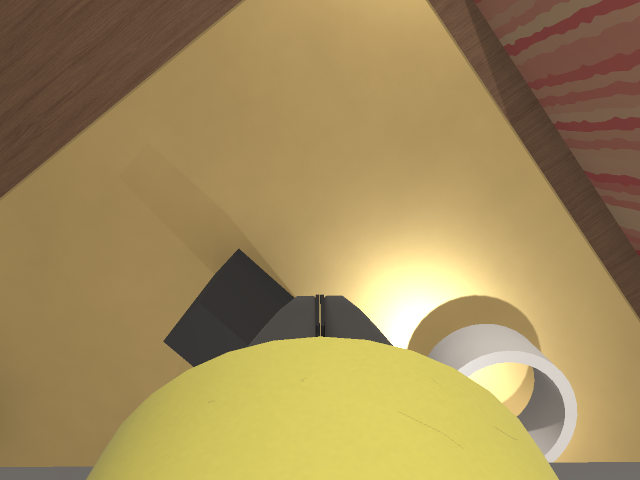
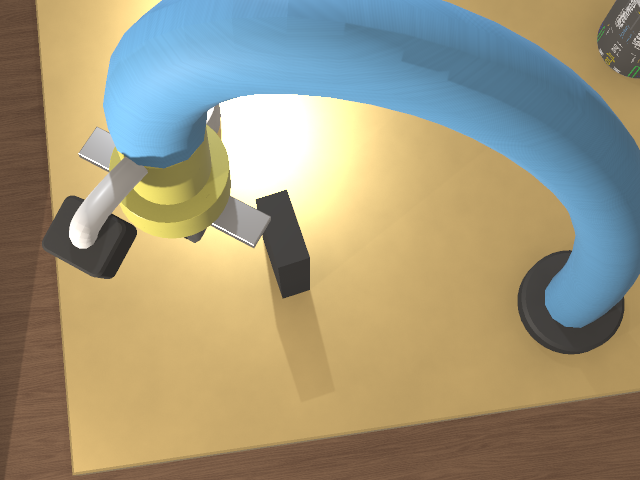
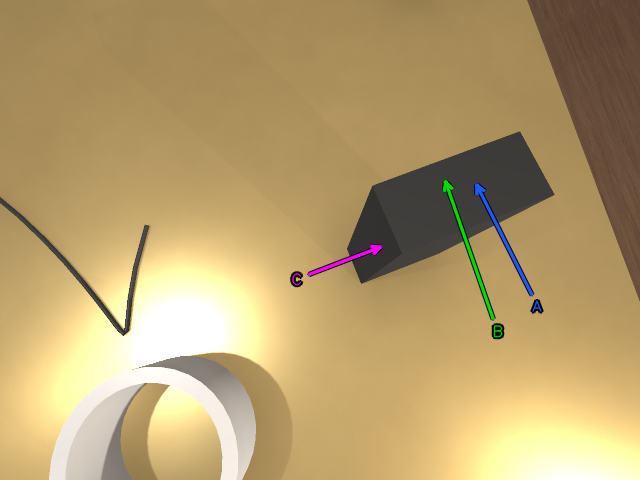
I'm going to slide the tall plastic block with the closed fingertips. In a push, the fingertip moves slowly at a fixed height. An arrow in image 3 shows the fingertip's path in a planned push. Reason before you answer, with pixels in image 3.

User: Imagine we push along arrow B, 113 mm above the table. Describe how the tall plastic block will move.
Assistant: Center of mass: (416, 230)
Path: (493, 318) to (445, 181)
The push is 113 mm up, and the edge of the base is 13 mm past the center of mass.
Tipping takes table friction over about 0.1, and most tables have more.
Answer: It starts to tip over.
